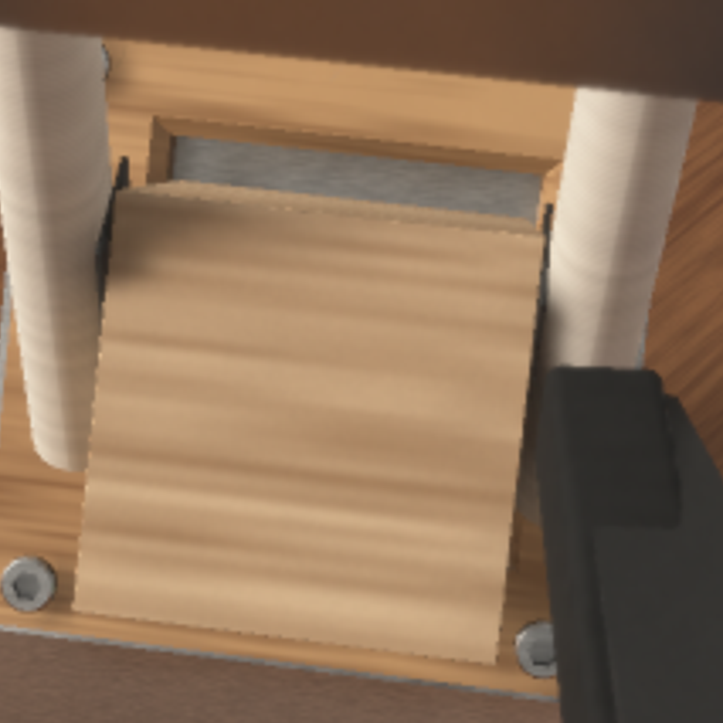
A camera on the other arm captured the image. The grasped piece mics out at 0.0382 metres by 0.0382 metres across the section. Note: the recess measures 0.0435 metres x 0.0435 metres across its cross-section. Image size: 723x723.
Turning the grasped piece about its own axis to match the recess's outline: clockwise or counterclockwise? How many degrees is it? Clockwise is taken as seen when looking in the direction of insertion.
0 degrees
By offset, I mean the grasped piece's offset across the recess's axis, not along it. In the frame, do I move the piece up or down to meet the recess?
up
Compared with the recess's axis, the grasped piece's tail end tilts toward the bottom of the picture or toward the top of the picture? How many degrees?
0 degrees
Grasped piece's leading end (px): (334, 370)
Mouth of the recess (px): (334, 342)
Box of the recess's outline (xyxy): [129, 134, 545, 551]
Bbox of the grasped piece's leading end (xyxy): [146, 180, 526, 561]
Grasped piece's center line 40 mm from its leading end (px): (307, 423)
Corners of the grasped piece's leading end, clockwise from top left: (181, 180), (526, 218), (487, 561), (146, 519)
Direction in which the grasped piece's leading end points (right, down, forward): [0.08, -0.05, 1.00]
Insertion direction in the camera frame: [0.08, -0.04, 1.00]
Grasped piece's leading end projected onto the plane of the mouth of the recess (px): (339, 361)
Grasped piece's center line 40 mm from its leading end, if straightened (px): (305, 423)
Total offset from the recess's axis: 2.2 mm
